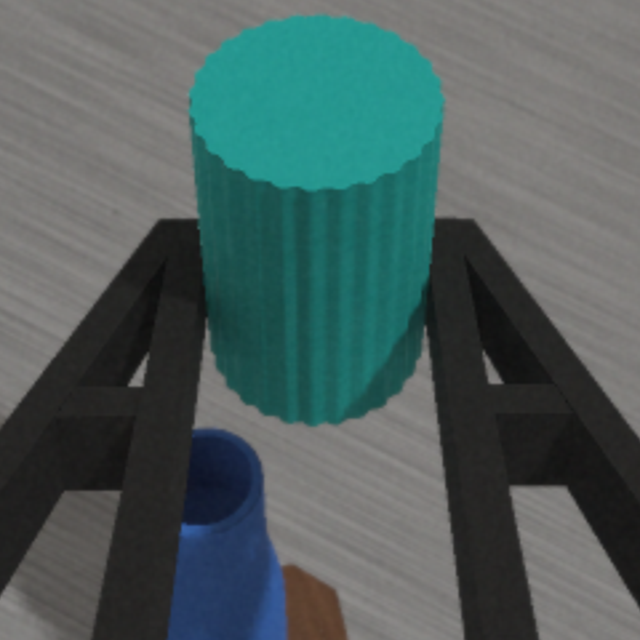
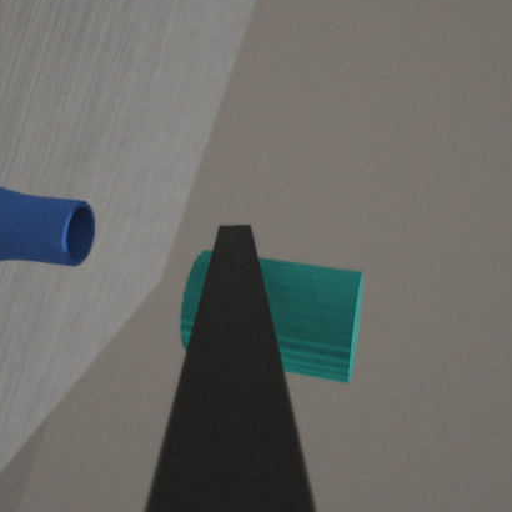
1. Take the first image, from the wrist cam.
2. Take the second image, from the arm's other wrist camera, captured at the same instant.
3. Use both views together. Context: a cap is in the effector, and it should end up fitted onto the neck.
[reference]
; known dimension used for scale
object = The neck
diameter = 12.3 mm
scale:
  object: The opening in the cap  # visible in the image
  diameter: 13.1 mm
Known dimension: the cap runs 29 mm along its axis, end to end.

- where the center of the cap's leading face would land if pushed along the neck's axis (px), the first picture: (318, 477)
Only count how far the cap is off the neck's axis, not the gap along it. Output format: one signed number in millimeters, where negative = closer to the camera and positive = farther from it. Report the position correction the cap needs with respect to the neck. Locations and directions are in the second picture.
-6.4
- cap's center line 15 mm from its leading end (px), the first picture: (316, 219)
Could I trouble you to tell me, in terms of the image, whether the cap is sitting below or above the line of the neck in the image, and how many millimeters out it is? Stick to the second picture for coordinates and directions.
Below, 9.6 mm
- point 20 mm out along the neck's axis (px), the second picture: (183, 244)
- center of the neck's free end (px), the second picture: (80, 233)
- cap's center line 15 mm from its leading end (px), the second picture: (278, 314)
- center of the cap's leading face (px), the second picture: (199, 300)
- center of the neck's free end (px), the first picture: (201, 479)
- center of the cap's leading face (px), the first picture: (316, 331)
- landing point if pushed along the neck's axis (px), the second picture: (87, 286)
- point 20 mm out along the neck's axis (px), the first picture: (188, 351)
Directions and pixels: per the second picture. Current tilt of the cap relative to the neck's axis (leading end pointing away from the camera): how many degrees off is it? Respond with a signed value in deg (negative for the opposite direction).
+2.1
